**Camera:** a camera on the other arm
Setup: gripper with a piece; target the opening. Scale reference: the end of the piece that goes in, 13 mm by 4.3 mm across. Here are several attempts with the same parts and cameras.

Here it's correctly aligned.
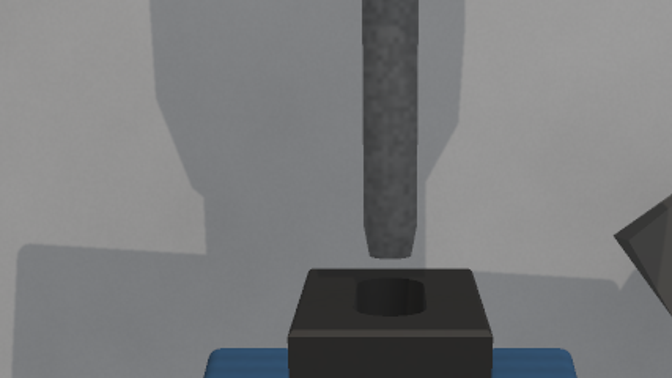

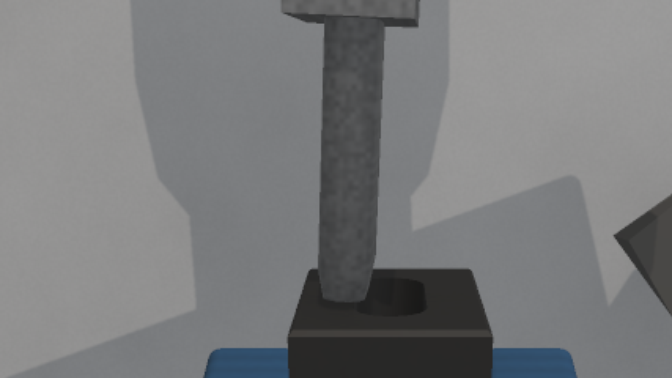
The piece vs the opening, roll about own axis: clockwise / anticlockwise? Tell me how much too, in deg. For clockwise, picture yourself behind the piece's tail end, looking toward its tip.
Clockwise, 2 degrees
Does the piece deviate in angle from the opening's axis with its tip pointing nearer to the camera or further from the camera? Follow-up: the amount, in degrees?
Nearer, 2 degrees
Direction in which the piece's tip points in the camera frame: [-0.04, 0.95, 0.31]
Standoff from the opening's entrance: 0.6 mm

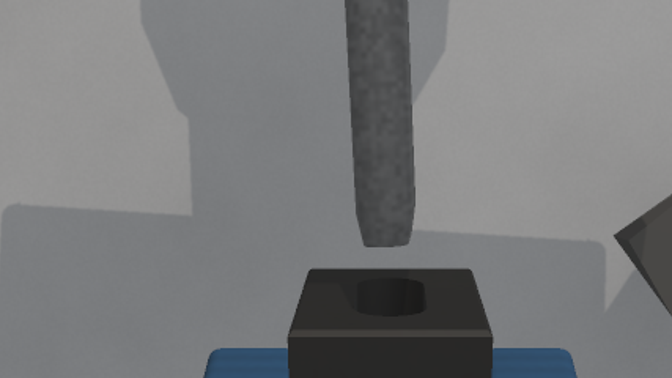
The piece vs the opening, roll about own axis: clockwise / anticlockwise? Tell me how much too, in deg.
Clockwise, 3 degrees
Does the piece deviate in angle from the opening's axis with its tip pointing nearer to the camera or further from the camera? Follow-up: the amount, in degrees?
Nearer, 4 degrees
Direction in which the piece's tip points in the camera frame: [0.05, 0.96, 0.28]
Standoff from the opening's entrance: 5.9 mm

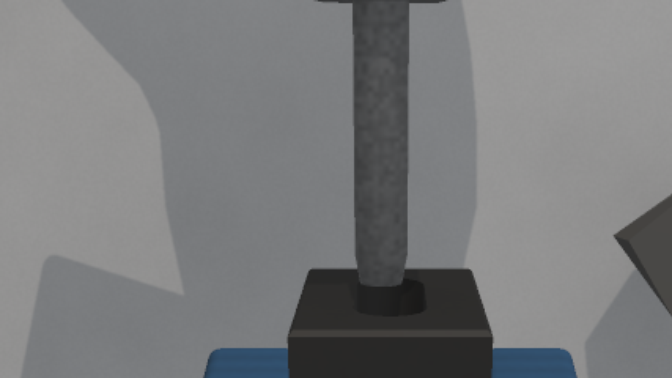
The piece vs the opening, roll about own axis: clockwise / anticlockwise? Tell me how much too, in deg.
0 degrees
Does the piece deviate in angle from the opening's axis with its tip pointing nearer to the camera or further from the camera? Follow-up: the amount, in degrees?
0 degrees
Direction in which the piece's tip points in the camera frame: [0.00, 0.94, 0.35]
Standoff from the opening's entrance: 2.0 mm

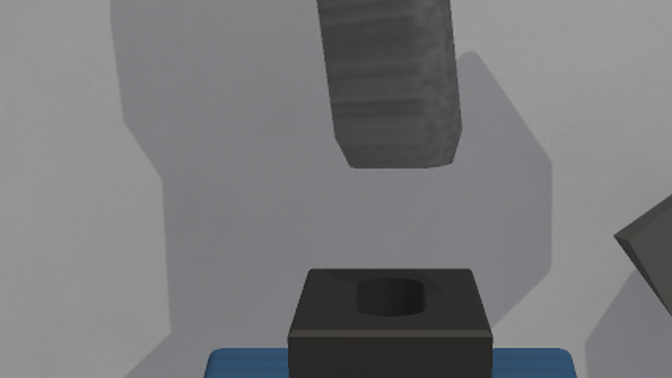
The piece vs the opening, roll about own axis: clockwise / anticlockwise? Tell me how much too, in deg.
Anticlockwise, 43 degrees
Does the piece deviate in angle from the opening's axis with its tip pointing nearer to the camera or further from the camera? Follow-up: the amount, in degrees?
0 degrees
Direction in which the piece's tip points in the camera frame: [0.12, 0.93, 0.35]
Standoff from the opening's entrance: 11.5 mm

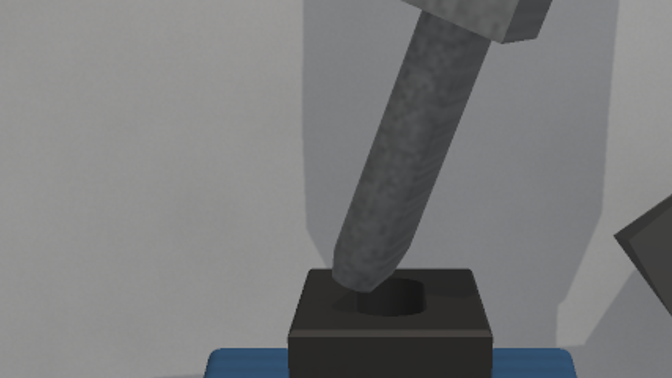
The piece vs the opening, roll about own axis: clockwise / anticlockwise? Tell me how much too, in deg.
Clockwise, 14 degrees
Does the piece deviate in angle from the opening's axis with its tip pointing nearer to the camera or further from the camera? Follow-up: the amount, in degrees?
Further, 6 degrees
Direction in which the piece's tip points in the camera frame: [-0.36, 0.84, 0.41]
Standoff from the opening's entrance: 2.4 mm

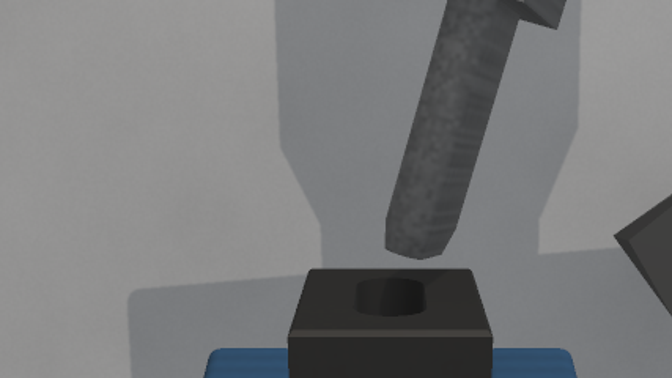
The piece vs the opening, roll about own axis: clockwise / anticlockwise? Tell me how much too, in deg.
Clockwise, 17 degrees
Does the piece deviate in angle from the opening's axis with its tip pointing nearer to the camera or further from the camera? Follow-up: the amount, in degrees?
Nearer, 3 degrees
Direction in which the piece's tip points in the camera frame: [-0.28, 0.91, 0.30]
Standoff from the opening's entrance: 2.9 mm

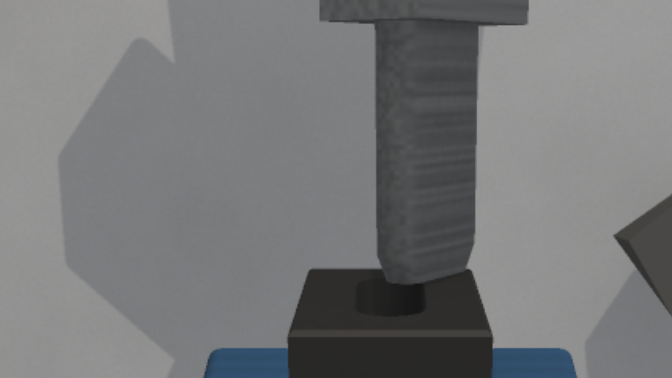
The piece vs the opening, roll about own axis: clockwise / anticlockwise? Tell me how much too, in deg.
Clockwise, 34 degrees
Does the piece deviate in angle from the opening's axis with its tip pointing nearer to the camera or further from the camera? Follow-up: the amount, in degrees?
Nearer, 2 degrees
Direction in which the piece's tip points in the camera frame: [0.00, 0.95, 0.31]
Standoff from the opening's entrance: 0.3 mm
